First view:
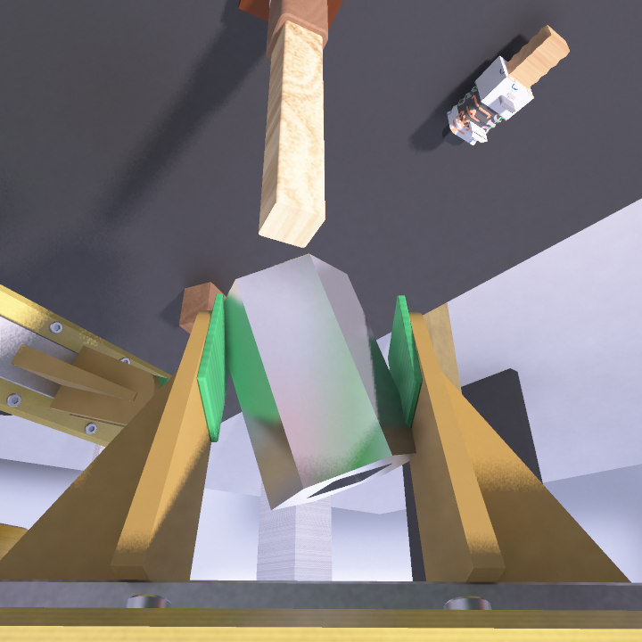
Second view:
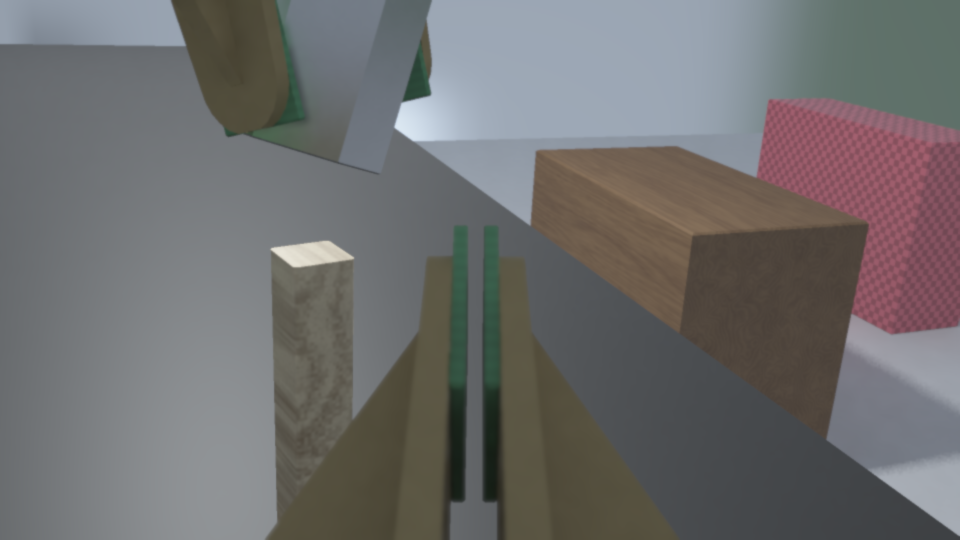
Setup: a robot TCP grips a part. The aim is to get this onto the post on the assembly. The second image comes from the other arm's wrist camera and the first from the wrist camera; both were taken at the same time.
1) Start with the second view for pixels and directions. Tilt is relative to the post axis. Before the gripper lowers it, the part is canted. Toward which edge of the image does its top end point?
Right
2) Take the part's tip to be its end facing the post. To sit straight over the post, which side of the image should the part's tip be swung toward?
Right
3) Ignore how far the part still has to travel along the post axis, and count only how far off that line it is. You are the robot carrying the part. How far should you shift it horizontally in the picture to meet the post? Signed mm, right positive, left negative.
+1.8 mm
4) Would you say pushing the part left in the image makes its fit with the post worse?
Yes
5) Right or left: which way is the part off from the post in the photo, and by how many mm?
Left, 1.8 mm
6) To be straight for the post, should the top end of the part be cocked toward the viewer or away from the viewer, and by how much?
Toward the viewer, 12°
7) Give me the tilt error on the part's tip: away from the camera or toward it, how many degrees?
Toward the camera, 12°
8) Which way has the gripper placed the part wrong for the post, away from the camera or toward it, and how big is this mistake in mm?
Toward the camera, 0.7 mm.
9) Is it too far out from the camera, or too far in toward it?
Too far in toward the camera, 0.7 mm.
